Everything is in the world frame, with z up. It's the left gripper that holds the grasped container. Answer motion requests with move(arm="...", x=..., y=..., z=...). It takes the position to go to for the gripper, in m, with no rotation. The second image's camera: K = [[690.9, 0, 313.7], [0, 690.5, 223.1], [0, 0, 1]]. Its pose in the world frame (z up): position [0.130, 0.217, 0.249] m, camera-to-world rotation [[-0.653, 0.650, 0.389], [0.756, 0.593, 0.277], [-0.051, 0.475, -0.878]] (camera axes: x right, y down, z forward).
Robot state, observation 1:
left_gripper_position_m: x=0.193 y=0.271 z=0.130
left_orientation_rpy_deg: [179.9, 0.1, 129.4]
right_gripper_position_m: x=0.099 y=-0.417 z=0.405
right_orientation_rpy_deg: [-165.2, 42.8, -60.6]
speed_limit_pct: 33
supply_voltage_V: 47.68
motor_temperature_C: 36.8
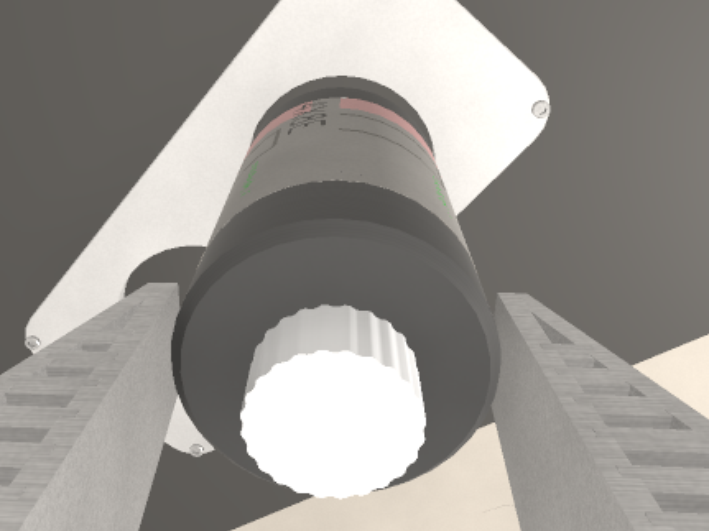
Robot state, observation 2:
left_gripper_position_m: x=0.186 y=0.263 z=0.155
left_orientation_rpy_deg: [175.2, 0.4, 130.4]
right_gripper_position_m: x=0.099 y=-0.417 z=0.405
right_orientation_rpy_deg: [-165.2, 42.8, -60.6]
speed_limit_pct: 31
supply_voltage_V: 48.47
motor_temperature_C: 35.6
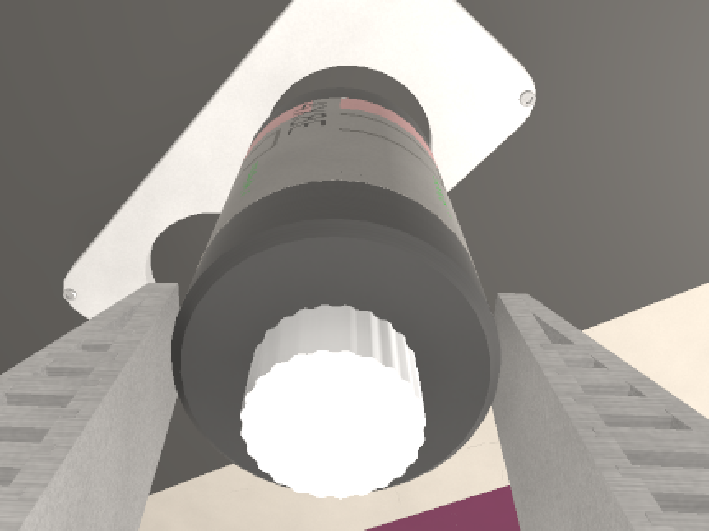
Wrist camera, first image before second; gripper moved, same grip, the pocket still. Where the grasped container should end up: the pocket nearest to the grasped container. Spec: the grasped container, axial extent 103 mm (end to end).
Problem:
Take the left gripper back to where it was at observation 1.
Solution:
move(arm="left", x=0.193, y=0.271, z=0.130)
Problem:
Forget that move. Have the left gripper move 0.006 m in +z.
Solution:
move(arm="left", x=0.186, y=0.263, z=0.161)
